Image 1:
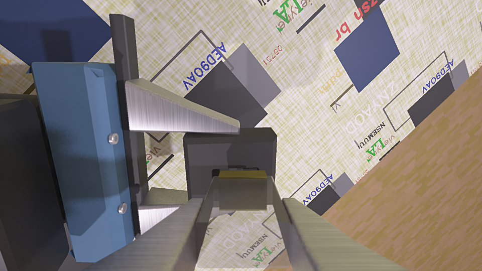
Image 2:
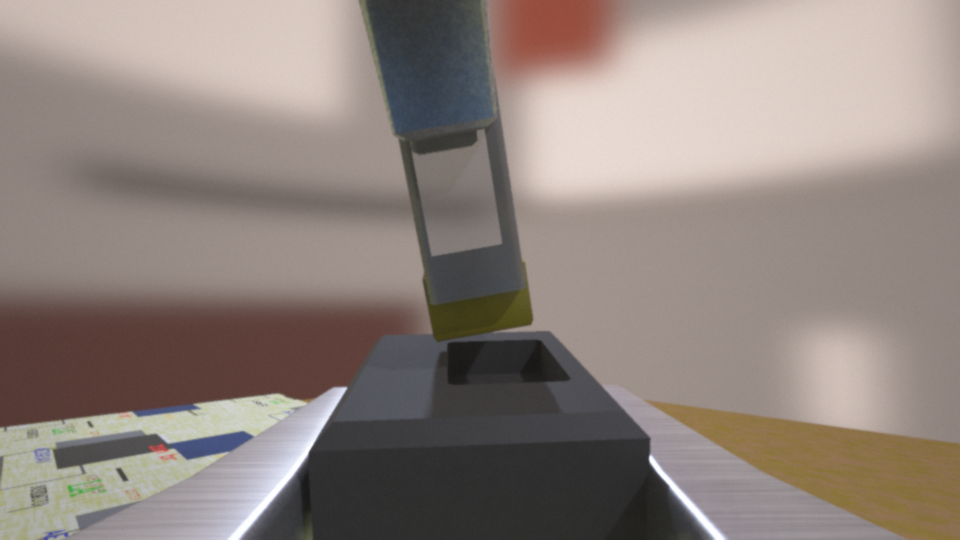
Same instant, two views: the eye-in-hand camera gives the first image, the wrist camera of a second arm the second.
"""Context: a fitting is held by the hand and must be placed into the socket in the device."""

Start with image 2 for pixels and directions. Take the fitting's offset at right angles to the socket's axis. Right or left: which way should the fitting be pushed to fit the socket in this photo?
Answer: It should be pushed to the right.
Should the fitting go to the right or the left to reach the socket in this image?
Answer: The right
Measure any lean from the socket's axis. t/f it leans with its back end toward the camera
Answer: true
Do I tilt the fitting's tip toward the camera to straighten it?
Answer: Yes.
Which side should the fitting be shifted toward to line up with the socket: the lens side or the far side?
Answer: the lens side
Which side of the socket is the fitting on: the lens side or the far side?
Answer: the far side
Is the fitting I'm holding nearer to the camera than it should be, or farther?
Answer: It's farther than it should be.
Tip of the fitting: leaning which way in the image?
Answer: Right
